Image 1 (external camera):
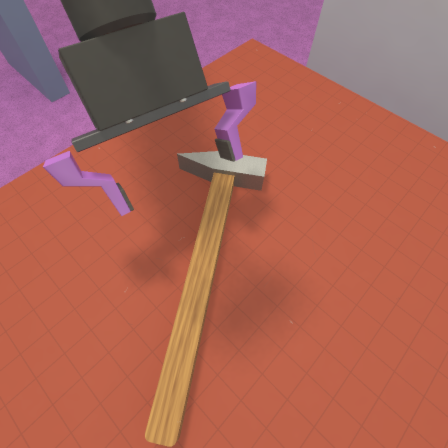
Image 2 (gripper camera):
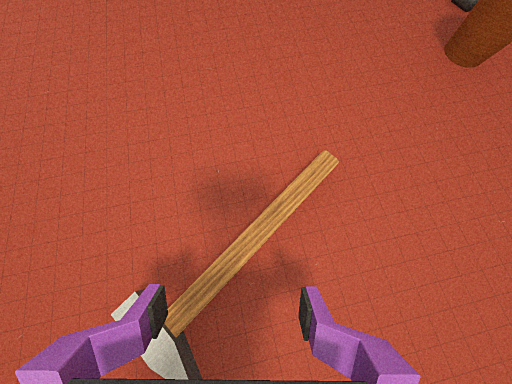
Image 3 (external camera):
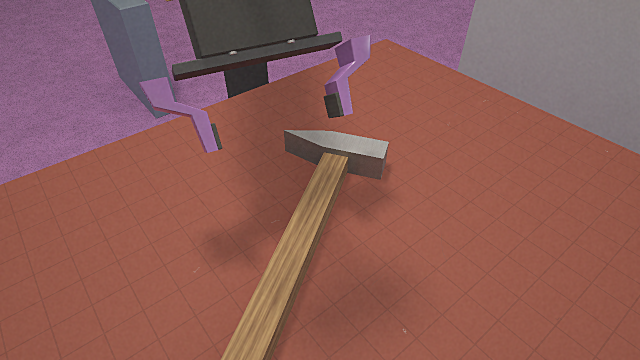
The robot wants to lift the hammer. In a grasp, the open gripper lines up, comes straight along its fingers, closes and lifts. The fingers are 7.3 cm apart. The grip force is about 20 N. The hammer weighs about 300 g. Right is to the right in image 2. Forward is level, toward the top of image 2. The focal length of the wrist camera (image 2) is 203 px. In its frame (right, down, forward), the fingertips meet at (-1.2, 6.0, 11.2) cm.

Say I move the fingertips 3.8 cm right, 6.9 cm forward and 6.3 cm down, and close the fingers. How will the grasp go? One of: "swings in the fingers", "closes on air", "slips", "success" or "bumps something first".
slips

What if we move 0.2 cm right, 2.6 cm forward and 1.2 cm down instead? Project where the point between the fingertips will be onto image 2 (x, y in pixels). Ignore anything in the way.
(239, 252)
